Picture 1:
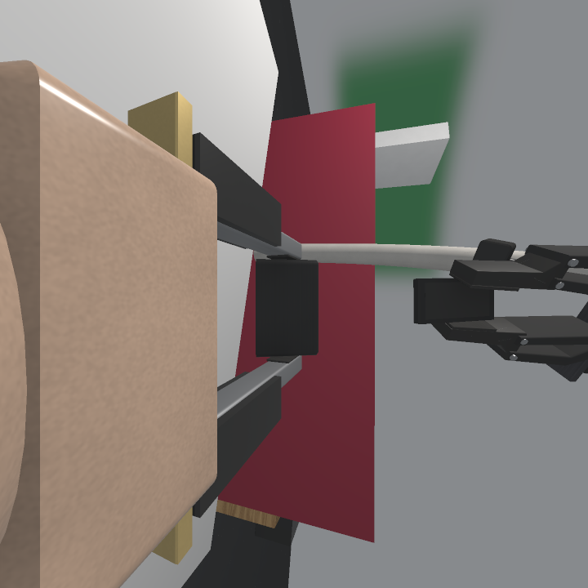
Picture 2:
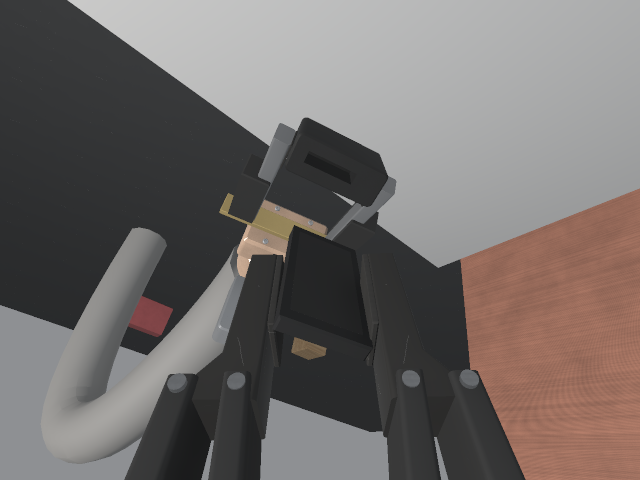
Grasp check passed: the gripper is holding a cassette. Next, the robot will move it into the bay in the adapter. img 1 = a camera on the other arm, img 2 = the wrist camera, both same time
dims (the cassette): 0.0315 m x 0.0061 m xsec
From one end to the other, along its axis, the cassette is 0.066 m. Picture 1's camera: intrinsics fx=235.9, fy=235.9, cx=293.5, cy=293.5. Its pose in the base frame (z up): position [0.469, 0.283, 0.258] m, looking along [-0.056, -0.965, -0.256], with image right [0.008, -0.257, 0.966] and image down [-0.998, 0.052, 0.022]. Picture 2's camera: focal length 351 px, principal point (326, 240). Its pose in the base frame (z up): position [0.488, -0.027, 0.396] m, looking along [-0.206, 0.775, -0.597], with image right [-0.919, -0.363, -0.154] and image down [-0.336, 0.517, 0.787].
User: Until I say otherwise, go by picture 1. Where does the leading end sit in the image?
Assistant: (415, 301)
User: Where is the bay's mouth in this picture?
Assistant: (314, 299)
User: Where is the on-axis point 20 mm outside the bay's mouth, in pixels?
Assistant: (341, 299)
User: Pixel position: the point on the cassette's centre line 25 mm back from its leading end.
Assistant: (445, 300)
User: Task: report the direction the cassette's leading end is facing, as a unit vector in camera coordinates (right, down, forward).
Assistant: [-0.98, 0.03, -0.22]
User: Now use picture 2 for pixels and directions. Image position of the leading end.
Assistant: (322, 242)
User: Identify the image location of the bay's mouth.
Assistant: (330, 168)
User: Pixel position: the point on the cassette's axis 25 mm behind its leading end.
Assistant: (322, 270)
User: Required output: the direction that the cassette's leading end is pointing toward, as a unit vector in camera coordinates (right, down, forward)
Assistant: [-0.01, -0.45, 0.89]
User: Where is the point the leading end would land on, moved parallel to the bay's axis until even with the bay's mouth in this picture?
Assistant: (323, 184)
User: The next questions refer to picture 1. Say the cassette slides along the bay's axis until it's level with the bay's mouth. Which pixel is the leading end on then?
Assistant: (318, 301)
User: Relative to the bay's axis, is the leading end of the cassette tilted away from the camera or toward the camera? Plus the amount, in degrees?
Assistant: toward, 5°
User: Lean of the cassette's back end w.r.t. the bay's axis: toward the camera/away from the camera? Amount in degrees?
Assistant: away, 5°
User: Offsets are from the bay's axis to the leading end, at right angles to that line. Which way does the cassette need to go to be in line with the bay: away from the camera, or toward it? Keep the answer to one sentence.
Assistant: It needs to go away from the camera.
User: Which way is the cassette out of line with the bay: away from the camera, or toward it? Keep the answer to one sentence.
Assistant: It is out of line toward the camera.
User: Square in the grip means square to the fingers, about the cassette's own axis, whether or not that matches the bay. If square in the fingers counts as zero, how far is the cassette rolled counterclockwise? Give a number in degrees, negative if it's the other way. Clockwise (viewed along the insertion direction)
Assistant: -25
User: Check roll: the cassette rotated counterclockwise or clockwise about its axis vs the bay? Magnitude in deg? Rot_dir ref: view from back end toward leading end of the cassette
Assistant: counterclockwise, 1°
